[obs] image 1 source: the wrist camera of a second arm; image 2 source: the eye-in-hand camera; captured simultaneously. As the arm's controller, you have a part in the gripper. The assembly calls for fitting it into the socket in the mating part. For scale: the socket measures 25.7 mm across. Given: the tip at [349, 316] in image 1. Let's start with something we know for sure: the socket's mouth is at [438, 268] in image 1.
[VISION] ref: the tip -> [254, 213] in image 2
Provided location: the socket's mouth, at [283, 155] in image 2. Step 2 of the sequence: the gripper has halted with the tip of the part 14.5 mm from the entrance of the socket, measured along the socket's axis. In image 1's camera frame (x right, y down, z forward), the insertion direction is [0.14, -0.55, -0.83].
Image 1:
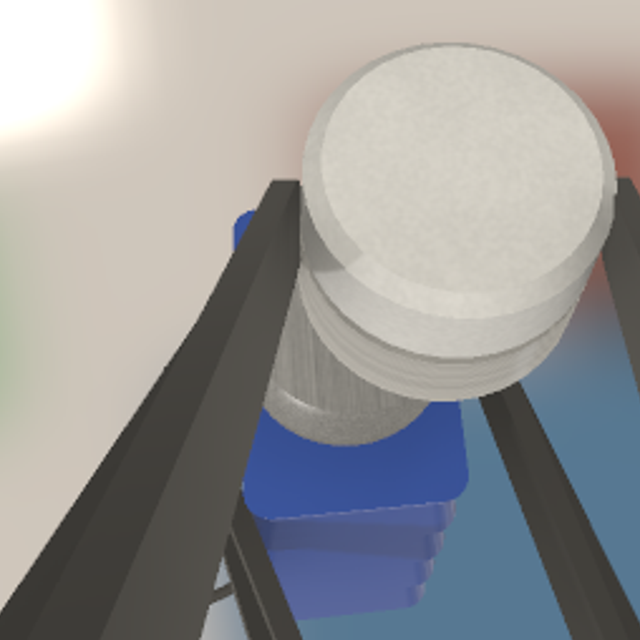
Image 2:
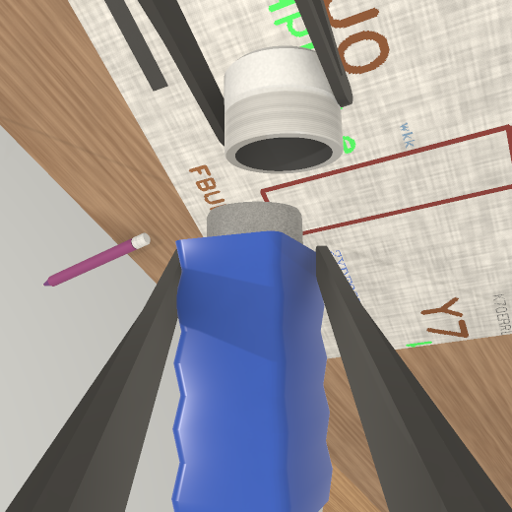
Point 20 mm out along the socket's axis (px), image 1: [422, 338]
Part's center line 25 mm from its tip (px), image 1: [340, 391]
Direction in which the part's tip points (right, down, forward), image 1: [0.14, -0.55, -0.83]
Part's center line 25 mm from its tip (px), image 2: [256, 308]
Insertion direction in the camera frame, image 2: [-0.02, -0.97, 0.24]
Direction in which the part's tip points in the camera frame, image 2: [-0.02, -0.97, 0.24]
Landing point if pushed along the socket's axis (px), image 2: [253, 161]
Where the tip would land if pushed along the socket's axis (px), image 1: [356, 264]
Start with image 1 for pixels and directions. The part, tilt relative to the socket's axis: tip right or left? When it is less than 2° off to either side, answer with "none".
none
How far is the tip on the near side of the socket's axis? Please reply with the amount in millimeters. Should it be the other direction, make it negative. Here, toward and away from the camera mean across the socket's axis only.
1.2
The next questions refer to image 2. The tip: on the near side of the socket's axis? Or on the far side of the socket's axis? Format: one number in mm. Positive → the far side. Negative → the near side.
4.2
